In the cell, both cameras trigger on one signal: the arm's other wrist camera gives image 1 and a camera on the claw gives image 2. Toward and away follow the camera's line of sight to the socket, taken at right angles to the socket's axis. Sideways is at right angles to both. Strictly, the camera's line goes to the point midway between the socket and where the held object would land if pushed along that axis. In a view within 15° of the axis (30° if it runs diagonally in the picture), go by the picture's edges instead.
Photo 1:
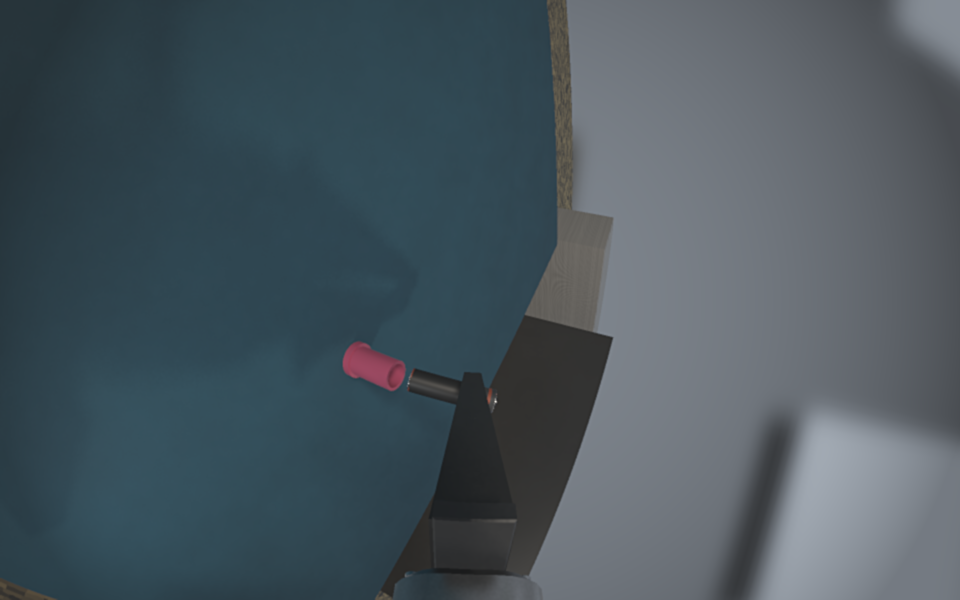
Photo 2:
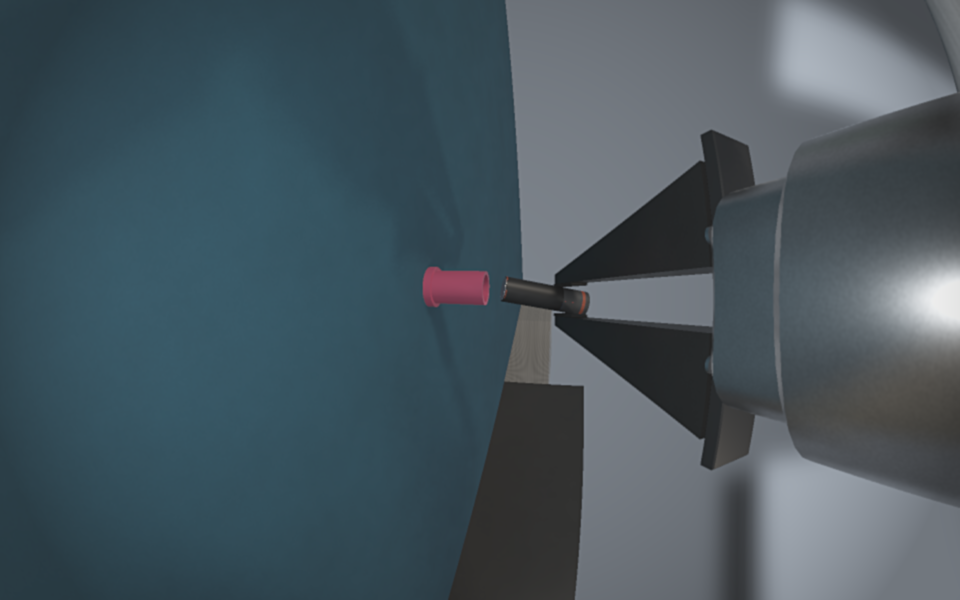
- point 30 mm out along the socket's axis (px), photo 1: (439, 393)
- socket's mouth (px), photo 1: (396, 375)
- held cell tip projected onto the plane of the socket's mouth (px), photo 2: (486, 288)
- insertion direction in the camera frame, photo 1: [-0.90, -0.23, 0.38]
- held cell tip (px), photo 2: (503, 288)
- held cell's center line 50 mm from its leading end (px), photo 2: (585, 303)
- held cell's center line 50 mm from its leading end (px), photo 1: (494, 401)
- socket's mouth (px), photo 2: (485, 288)
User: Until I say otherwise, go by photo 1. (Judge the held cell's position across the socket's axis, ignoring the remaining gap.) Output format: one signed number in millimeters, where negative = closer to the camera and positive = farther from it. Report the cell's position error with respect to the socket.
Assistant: 1.5
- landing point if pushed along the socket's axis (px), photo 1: (397, 374)
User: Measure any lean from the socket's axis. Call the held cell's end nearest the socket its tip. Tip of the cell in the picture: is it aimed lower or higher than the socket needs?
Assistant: lower
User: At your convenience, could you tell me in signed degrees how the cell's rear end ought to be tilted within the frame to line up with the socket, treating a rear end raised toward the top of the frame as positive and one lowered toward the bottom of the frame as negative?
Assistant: -6°
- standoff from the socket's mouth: 9.3 mm
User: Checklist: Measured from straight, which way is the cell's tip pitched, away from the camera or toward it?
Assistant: The tip is pitched 20° toward the camera.
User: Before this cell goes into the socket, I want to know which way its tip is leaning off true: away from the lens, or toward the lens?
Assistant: Toward the lens
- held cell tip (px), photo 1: (410, 379)
